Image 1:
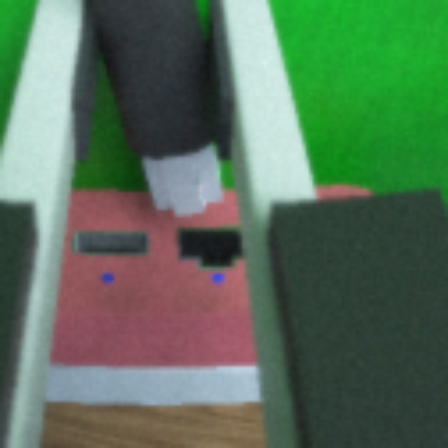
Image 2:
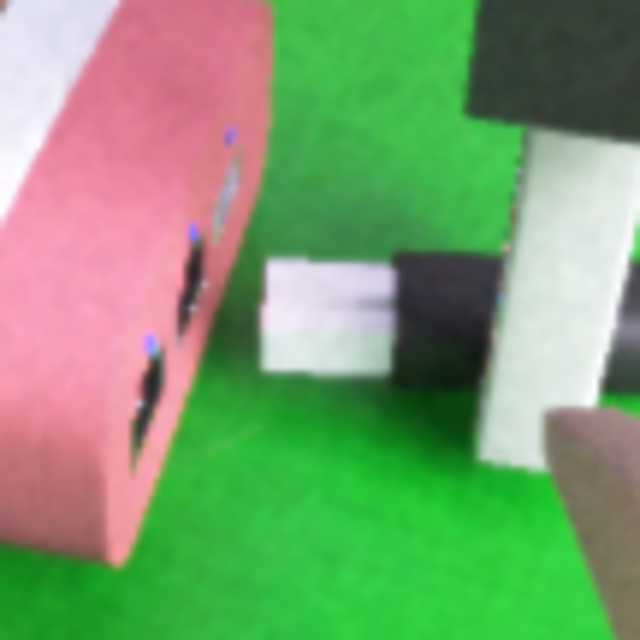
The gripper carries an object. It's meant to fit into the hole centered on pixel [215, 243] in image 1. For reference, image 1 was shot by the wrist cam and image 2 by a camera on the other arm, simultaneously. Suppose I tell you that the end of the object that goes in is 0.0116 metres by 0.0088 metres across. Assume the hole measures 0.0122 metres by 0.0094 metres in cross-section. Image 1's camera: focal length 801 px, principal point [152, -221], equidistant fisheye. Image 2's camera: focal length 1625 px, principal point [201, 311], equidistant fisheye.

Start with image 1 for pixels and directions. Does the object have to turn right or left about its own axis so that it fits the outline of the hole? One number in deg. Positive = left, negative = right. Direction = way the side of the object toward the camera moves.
0
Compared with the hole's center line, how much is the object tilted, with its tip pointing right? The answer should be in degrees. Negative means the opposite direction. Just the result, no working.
11
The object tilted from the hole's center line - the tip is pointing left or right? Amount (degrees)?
right, 11°
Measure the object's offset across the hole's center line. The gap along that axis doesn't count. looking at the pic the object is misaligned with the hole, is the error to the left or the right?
to the left
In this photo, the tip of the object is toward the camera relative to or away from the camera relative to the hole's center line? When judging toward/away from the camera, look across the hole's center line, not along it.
away
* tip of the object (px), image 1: [189, 193]
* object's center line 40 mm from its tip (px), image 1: [144, 8]
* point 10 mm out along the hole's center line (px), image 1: [217, 205]
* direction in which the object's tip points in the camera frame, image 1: [0.19, 0.95, 0.25]
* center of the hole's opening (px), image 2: [190, 292]
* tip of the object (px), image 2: [262, 314]
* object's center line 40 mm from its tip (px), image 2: [602, 326]
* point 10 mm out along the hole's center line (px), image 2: [277, 306]
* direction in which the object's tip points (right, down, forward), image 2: [-1.00, -0.03, 0.03]
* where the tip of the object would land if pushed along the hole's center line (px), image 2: [199, 304]
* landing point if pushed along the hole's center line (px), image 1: [188, 222]
